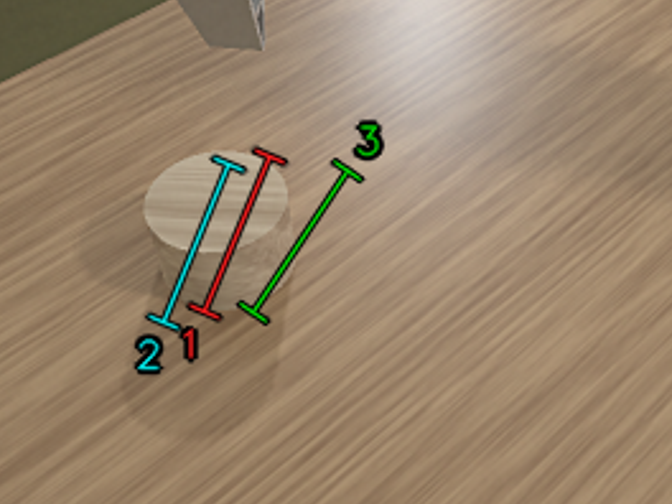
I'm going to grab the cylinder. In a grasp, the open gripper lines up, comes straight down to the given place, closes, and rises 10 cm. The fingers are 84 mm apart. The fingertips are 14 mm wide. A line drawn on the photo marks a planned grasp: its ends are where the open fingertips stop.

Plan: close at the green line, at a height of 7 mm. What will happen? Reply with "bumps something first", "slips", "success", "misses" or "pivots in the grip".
slips
